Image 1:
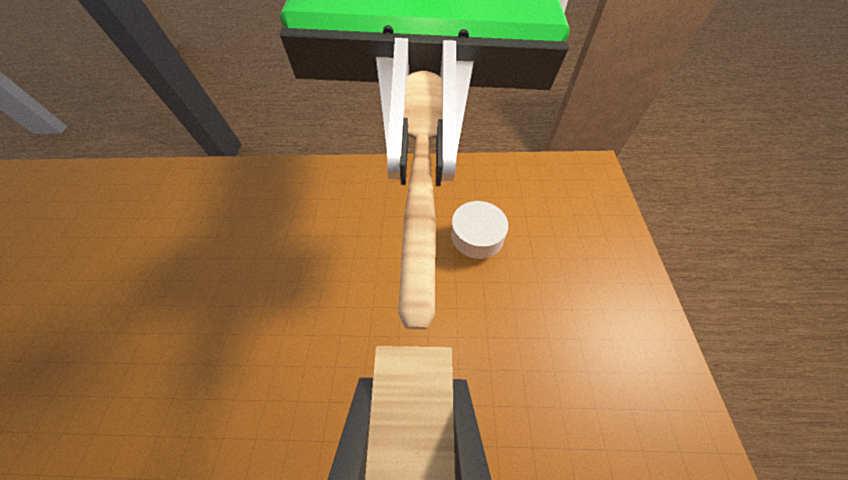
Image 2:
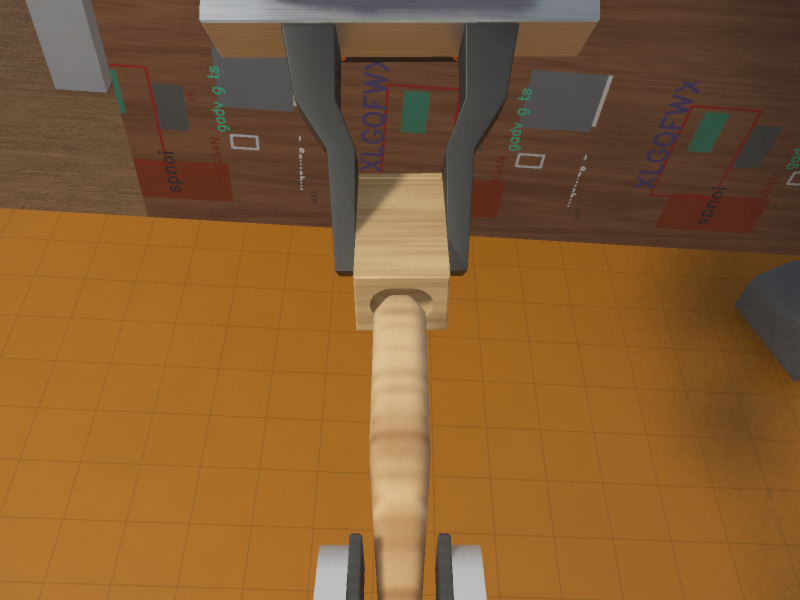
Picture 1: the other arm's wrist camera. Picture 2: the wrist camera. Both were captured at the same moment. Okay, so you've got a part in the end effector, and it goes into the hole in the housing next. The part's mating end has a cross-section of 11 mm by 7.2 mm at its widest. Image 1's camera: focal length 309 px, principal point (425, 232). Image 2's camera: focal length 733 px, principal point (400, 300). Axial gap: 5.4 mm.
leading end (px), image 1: (416, 328)
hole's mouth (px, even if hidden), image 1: (413, 349)
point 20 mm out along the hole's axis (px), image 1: (415, 286)
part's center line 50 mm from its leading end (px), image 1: (420, 188)
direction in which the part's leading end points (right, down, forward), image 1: [-0.02, 0.89, -0.46]
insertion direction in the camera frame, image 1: [-0.01, 0.89, -0.45]
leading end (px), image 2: (399, 302)
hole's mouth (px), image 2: (401, 305)
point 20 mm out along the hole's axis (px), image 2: (402, 374)
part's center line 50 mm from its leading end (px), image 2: (399, 518)
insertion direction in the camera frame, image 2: [-0.01, -0.71, 0.71]
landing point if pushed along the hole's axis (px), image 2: (399, 284)
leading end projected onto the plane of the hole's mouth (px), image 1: (415, 347)
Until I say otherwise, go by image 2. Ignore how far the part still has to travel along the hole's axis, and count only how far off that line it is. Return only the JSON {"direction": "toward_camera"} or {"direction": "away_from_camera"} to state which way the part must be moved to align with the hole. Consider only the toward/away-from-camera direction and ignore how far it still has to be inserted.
{"direction": "away_from_camera"}
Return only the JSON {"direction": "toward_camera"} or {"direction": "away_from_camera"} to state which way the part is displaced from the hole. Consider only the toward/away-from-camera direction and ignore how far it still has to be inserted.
{"direction": "toward_camera"}
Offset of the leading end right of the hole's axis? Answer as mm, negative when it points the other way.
-0.4
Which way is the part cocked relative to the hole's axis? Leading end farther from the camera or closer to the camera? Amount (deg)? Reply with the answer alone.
closer, 1 degree
